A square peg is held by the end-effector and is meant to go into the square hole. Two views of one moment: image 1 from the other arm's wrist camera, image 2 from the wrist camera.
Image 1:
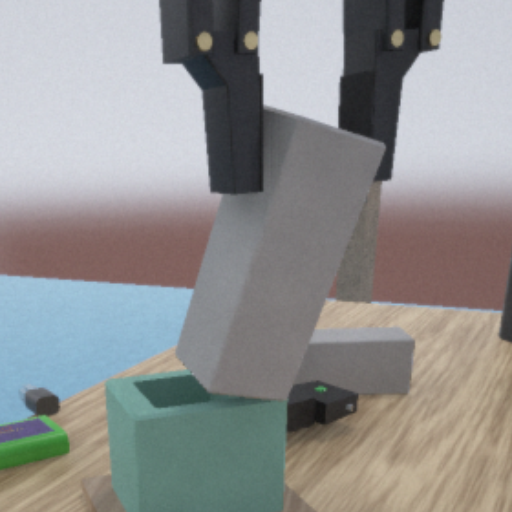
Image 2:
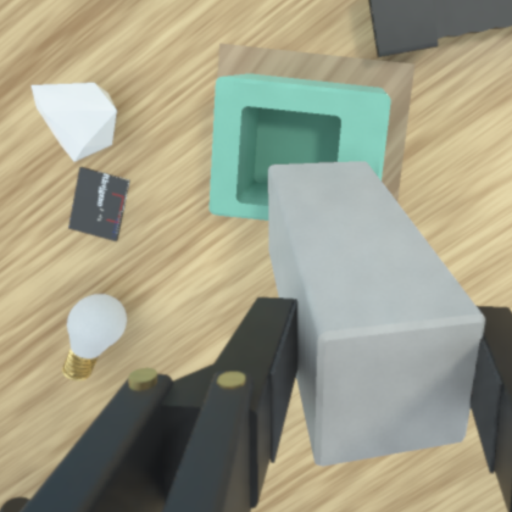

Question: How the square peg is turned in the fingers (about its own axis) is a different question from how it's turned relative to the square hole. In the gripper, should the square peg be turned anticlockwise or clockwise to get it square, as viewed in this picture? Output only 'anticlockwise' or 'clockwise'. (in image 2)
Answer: anticlockwise

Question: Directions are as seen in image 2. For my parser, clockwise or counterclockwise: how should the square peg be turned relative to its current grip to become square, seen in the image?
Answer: counterclockwise

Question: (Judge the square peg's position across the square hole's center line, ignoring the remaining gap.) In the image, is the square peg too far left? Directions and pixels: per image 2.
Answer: No

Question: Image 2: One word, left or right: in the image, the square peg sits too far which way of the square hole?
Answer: right

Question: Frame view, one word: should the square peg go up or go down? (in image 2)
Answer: up

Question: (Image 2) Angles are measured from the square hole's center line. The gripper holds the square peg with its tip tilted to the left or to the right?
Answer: The tip is tilted to the left.

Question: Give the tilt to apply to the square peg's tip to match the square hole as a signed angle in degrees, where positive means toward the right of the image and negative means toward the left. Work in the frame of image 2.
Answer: +14.7°

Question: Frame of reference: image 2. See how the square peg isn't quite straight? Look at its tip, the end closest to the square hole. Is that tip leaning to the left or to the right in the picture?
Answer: Left

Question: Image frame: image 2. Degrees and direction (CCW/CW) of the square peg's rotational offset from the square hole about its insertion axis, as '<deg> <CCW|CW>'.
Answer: 4.4 CCW

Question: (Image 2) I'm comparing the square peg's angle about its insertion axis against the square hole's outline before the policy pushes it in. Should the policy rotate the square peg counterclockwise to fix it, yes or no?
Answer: No.

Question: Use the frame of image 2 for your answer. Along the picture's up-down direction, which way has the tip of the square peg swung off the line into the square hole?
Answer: Upward

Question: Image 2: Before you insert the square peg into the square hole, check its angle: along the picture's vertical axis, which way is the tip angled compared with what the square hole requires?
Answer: Up

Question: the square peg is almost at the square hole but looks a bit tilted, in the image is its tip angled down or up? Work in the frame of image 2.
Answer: its tip is angled up.
